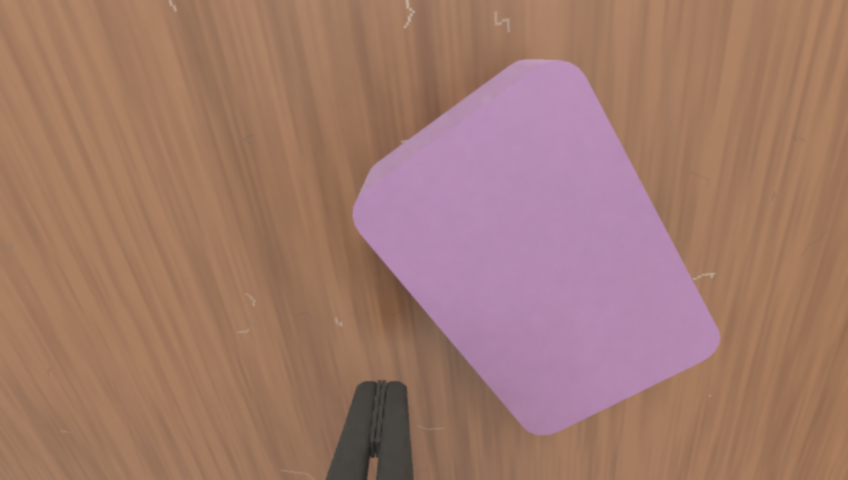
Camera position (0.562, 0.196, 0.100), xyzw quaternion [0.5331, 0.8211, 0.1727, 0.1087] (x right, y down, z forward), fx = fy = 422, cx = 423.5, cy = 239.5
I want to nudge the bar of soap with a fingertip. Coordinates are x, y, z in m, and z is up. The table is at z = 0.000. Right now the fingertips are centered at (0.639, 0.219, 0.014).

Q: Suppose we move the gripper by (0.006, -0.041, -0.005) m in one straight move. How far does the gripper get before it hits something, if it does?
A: All the way
